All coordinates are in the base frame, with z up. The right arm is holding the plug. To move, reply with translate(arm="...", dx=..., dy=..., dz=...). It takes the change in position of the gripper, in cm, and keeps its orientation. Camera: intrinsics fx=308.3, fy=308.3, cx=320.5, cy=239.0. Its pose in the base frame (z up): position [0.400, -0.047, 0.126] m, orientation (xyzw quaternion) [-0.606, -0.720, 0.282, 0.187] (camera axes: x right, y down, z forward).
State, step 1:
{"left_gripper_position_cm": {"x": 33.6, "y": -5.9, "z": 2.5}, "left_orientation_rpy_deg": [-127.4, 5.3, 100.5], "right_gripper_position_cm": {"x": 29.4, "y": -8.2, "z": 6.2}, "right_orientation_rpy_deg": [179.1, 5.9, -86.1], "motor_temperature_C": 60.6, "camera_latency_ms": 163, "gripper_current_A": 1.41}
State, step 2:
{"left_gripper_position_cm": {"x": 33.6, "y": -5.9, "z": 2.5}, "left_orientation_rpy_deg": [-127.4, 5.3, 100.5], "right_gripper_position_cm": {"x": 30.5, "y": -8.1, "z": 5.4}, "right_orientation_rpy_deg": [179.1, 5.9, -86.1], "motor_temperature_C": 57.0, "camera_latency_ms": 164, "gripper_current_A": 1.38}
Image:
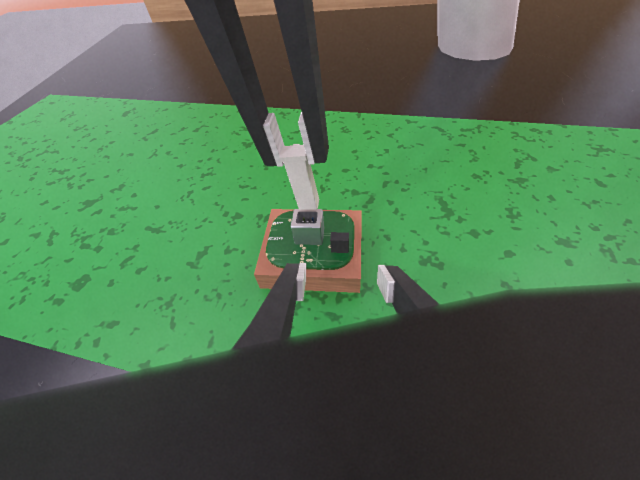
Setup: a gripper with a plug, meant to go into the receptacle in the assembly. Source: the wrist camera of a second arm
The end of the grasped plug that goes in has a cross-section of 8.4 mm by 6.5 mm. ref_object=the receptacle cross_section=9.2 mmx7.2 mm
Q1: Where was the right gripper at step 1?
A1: {"x": 29.4, "y": -8.2, "z": 6.2}
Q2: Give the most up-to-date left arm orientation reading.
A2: [-127.4, 5.3, 100.5]
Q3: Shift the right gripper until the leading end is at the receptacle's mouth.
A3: translate(arm="right", dx=0.5, dy=0.0, dz=-0.3)
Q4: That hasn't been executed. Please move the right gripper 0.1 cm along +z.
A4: translate(arm="right", dx=0.0, dy=0.0, dz=0.1)
